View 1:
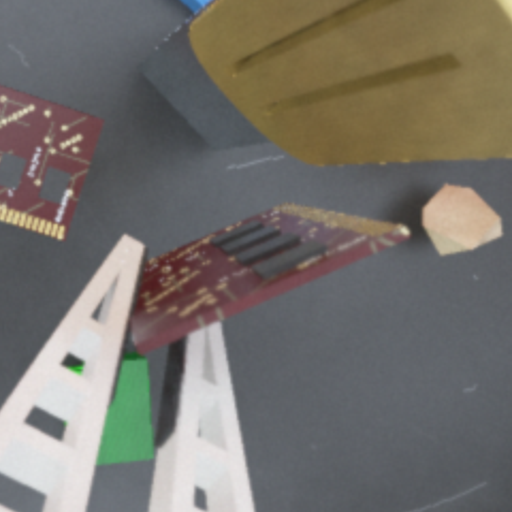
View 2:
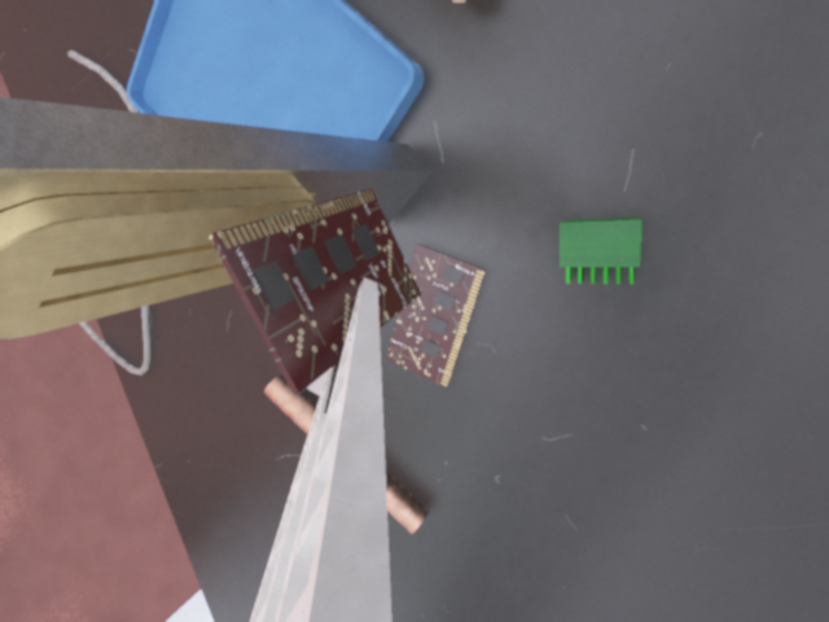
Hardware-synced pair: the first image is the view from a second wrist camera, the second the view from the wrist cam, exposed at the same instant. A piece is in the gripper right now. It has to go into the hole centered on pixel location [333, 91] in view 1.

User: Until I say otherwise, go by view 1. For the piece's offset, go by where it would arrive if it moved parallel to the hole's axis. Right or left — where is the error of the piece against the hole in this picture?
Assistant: Right
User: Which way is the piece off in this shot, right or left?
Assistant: It's off to the right.
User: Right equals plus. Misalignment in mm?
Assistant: 13.5 mm
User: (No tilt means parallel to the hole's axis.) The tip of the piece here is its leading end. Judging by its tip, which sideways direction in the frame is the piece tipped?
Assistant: Right
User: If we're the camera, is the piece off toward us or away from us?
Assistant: away from us
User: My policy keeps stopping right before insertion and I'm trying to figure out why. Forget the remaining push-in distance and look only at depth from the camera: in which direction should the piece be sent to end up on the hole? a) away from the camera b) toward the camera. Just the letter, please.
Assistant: b
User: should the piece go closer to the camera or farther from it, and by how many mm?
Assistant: closer to the camera, 24.2 mm
